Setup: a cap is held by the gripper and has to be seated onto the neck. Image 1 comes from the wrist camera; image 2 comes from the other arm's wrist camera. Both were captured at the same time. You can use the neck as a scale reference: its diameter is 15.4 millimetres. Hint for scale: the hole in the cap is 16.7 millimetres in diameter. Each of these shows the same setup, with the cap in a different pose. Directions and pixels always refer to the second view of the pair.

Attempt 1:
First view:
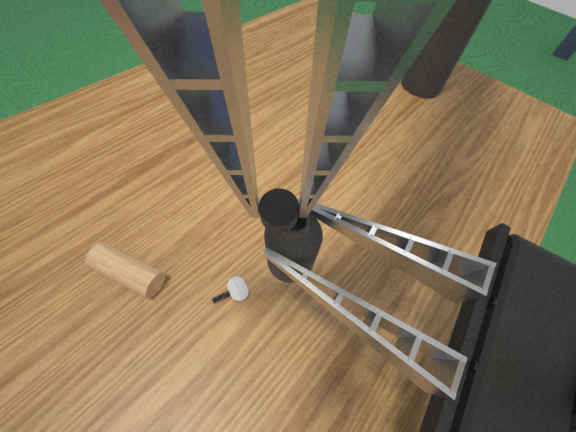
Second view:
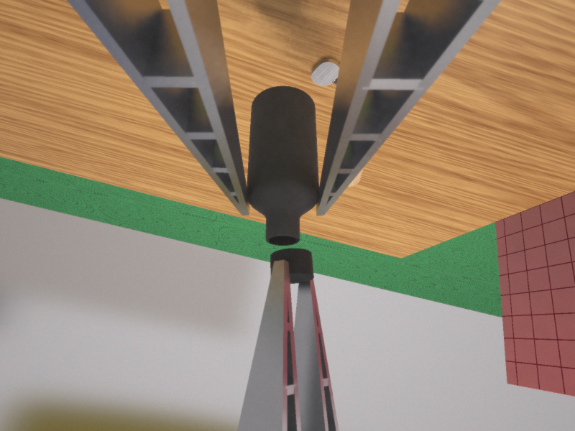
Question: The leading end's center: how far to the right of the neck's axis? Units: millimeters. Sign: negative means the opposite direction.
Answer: 3.7
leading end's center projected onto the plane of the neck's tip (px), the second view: (290, 245)
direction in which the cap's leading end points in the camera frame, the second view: [-0.05, -0.90, 0.43]
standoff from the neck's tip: 4.3 mm

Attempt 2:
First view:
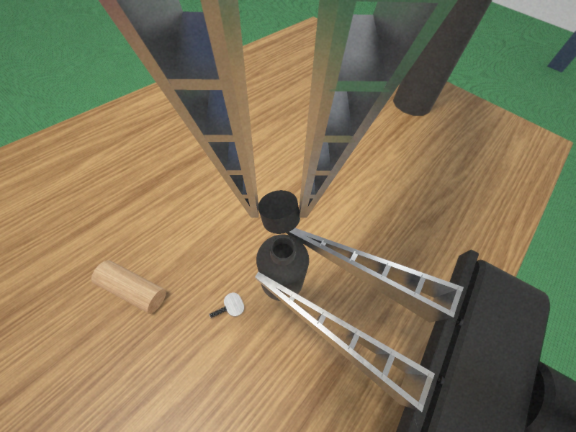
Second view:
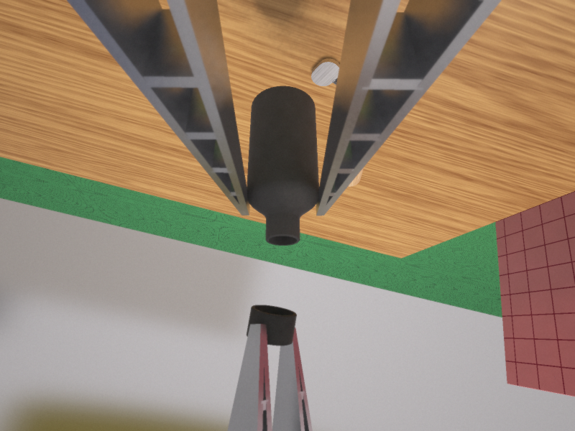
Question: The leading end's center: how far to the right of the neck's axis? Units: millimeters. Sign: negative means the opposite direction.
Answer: -3.4
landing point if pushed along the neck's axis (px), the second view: (275, 243)
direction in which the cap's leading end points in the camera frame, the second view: [0.17, -0.98, 0.12]
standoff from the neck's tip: 29.3 mm
